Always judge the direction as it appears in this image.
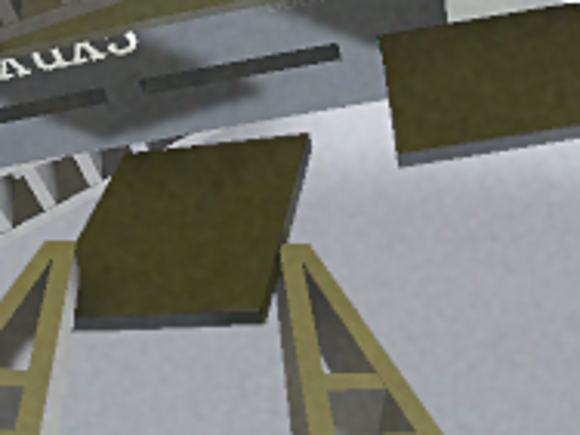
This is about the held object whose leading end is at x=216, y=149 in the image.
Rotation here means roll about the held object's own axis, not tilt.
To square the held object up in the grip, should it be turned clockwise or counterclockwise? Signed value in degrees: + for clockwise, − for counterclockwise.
17
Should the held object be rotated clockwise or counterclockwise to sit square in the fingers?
Clockwise
